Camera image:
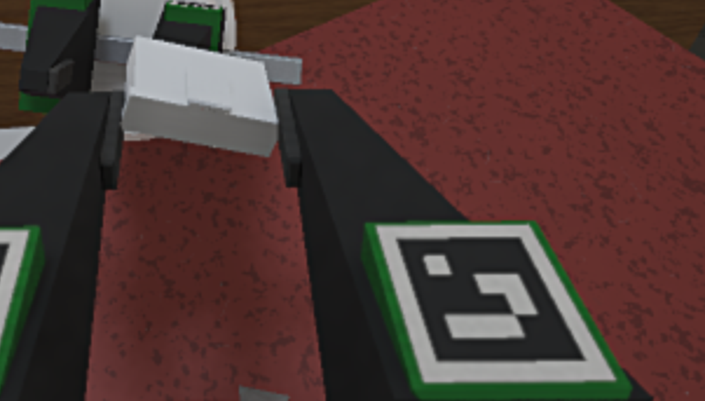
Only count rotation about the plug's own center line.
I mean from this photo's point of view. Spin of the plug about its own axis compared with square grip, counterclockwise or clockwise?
clockwise

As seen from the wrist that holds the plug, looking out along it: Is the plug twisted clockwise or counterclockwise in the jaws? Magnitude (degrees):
clockwise, 18 degrees

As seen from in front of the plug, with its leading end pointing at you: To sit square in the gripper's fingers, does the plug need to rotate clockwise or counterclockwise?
clockwise

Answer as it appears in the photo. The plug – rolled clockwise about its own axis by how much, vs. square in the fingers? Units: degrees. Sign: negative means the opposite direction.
18
